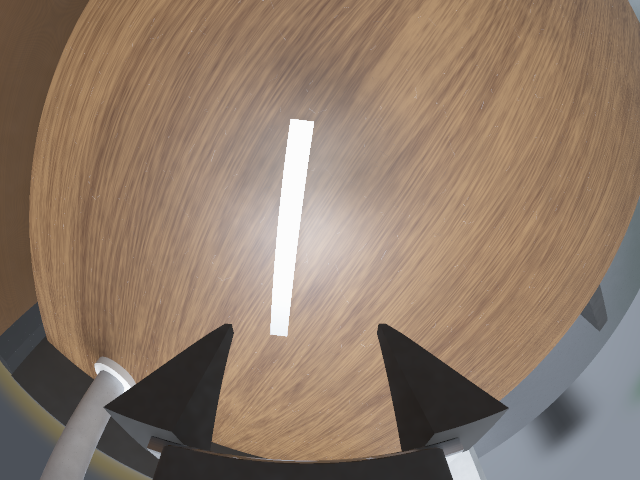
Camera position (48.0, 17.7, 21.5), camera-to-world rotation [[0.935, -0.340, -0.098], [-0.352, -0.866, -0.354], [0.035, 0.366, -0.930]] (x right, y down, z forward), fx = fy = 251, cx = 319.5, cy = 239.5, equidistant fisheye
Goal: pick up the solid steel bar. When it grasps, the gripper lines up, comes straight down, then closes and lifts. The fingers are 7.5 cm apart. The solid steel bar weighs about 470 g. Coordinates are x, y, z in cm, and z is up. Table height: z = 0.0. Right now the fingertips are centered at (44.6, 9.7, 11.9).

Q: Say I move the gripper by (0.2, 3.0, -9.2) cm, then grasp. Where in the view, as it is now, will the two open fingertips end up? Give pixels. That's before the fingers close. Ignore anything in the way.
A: (248, 221) and (342, 220)

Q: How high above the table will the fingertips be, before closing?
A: 2.6 cm

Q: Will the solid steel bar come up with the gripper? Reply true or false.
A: false

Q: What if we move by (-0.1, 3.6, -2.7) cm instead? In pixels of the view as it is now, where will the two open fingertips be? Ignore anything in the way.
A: (213, 248) and (348, 248)

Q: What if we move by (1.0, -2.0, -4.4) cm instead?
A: (275, 303) and (383, 301)

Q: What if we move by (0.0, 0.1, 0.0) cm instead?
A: (231, 326) and (377, 326)

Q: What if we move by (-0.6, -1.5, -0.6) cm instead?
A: (239, 341) and (370, 341)
